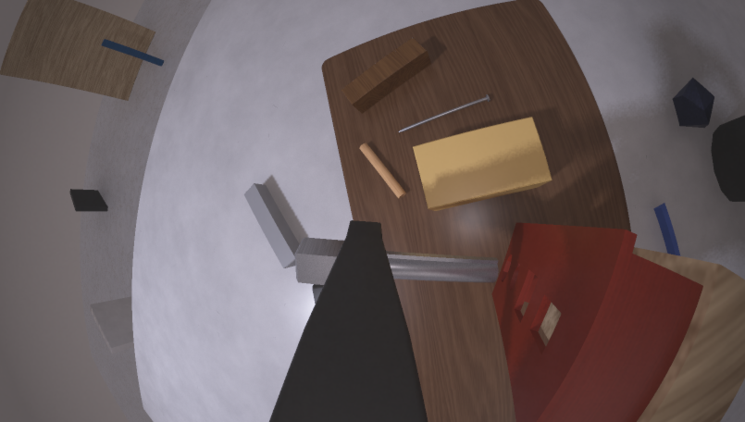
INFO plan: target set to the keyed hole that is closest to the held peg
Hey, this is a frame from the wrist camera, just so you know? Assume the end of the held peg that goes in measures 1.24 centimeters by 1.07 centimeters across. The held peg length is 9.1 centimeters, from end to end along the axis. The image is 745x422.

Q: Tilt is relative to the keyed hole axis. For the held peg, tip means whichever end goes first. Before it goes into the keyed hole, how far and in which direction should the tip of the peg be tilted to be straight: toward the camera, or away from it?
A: 20° toward the camera
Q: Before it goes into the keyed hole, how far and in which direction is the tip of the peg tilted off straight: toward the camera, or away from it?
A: 20° away from the camera
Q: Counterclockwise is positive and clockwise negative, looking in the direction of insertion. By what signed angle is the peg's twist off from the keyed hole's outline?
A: -19°
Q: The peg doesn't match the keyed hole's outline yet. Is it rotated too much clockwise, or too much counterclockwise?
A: It's rotated too much clockwise.
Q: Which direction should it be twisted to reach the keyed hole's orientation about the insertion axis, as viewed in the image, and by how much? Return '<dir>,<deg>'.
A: counterclockwise,19
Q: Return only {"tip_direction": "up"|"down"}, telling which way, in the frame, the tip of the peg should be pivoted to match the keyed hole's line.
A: {"tip_direction": "down"}
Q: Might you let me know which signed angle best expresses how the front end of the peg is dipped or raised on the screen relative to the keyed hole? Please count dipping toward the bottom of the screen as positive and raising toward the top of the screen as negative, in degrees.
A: -14°
